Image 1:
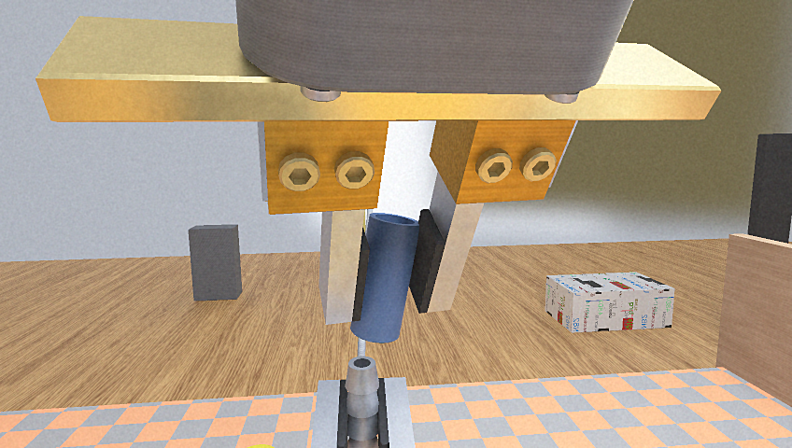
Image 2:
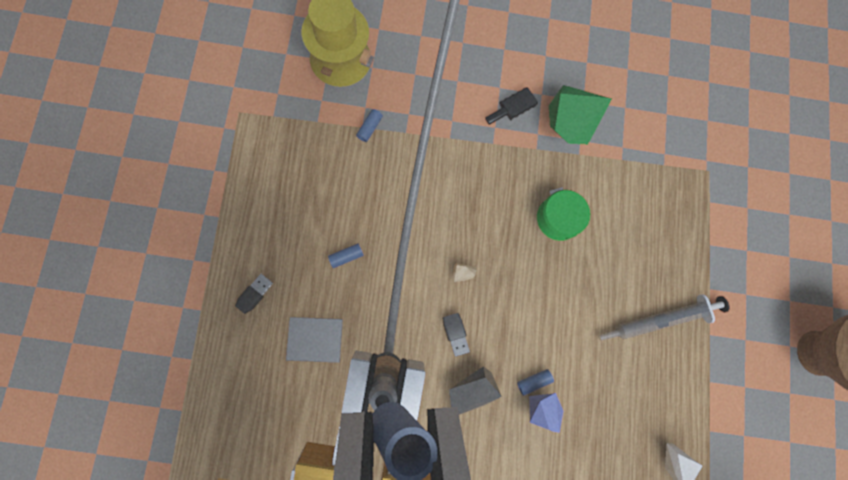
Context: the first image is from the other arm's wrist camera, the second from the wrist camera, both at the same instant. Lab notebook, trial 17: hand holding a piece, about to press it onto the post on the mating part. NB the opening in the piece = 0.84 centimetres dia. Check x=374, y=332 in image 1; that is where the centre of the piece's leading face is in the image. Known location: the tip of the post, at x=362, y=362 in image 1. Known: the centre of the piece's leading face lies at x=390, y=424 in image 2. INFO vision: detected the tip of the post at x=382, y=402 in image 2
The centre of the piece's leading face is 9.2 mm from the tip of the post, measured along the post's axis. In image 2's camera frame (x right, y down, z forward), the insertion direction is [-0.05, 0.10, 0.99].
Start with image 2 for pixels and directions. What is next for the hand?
Swing the piece's back end 10° to the left, pivoting on its leading end. Move the piece 2.3 mm to the left and 3.5 mm toward the top of the picture. Then guide it straight on.
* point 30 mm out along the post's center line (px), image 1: x=360, y=237
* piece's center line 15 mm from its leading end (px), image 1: x=386, y=267
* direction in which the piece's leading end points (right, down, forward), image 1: [-0.18, 0.97, 0.19]
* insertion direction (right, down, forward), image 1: [-0.01, 0.97, 0.24]
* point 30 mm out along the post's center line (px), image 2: x=378, y=432
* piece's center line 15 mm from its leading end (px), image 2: x=401, y=440
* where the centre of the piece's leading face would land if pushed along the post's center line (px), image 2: x=390, y=415
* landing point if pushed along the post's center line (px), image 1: x=374, y=369
